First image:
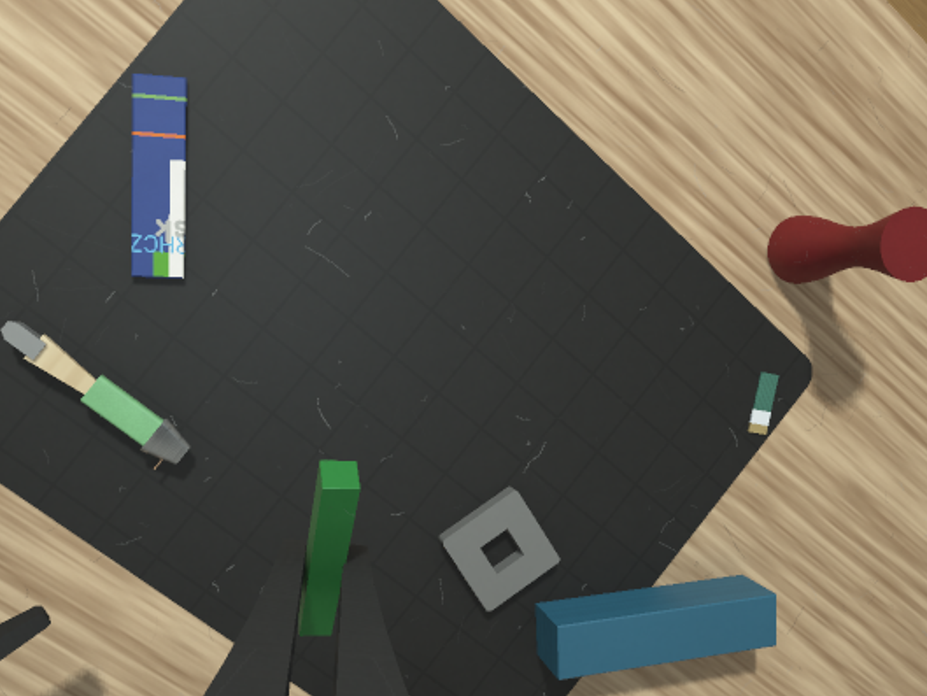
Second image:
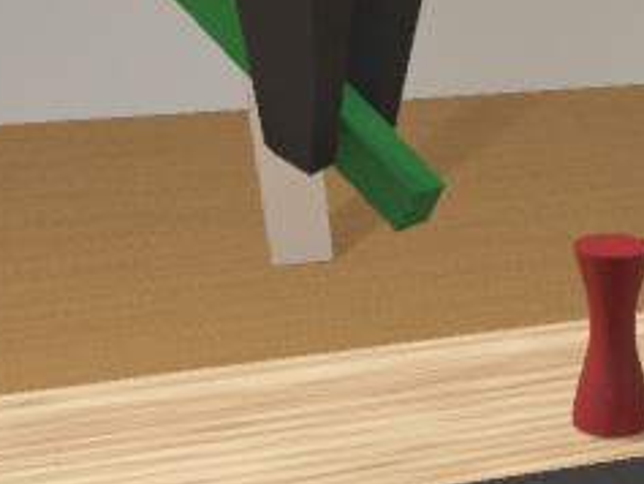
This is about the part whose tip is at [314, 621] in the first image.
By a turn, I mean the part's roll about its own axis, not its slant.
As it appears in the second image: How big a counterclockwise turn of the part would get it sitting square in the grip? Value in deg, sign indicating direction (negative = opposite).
9

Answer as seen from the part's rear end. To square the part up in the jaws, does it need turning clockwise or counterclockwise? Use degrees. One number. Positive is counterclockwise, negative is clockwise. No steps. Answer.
-9
